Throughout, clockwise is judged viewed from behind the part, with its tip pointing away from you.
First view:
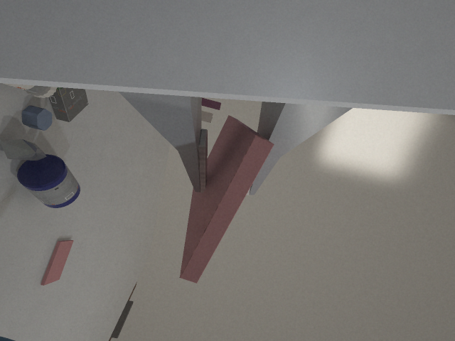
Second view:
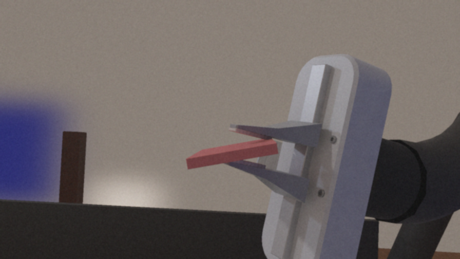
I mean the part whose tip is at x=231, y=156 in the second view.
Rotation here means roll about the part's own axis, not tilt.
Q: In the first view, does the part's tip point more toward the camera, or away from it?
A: away

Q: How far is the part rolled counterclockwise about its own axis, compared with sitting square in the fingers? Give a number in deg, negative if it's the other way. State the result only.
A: -23
